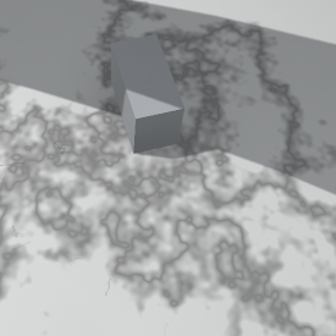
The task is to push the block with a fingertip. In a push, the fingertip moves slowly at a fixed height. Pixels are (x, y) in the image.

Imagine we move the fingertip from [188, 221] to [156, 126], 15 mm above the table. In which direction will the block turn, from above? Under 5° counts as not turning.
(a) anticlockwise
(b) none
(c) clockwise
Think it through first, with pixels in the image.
In the image, it goes mostly up.
The center of mass is at [144, 94].
The push's line passes through the center of mass.
Pushing up, through the center of mass, slides it with almost no turn.
Answer: b
